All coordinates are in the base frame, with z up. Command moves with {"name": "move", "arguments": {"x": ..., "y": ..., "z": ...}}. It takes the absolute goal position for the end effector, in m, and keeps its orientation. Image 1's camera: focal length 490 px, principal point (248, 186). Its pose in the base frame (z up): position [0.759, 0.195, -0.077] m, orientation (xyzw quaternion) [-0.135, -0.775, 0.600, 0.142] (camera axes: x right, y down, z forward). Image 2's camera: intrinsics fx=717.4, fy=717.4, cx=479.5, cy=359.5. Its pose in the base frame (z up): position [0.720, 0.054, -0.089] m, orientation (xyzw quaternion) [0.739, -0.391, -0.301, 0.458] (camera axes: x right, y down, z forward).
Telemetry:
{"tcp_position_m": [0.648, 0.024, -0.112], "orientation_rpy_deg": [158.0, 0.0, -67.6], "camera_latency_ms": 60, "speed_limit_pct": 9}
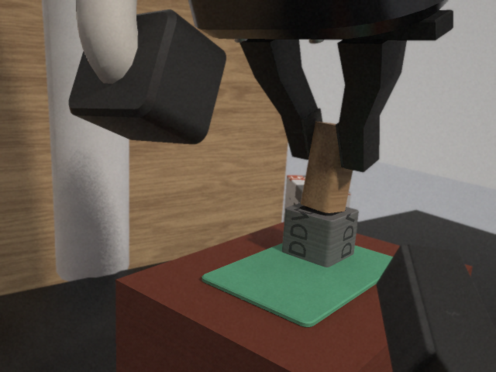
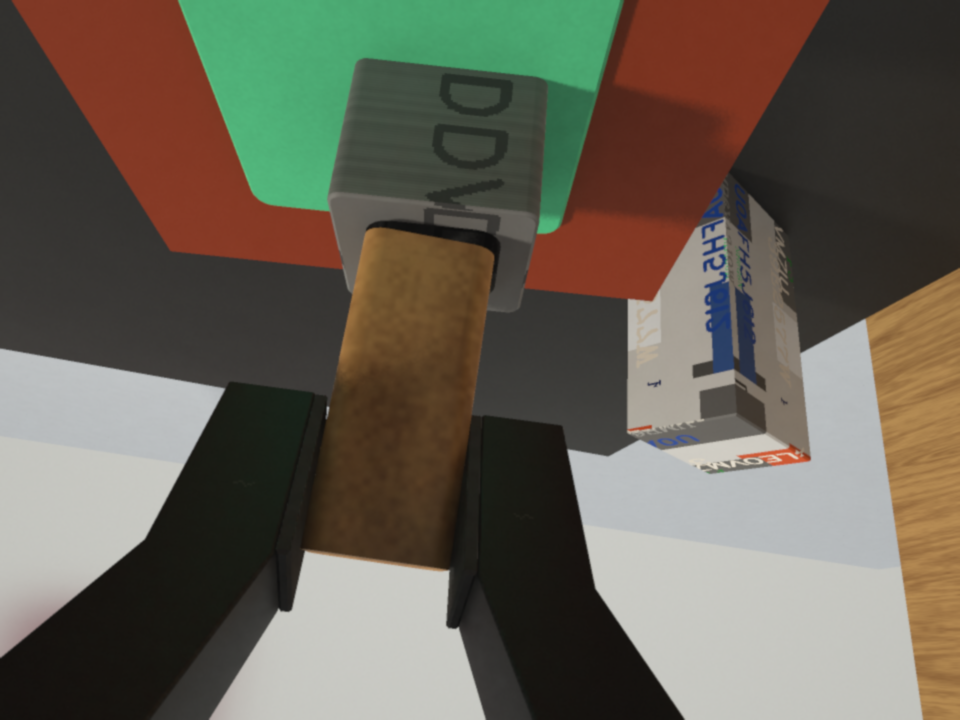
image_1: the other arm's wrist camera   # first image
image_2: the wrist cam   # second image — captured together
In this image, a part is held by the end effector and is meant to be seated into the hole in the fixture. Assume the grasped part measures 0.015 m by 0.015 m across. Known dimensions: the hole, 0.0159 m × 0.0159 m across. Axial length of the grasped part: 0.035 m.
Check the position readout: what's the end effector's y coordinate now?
0.024 m

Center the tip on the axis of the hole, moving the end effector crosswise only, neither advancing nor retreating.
{"name": "move", "arguments": {"x": 0.647, "y": 0.023, "z": -0.112}}

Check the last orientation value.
[158.0, 0.0, -67.6]
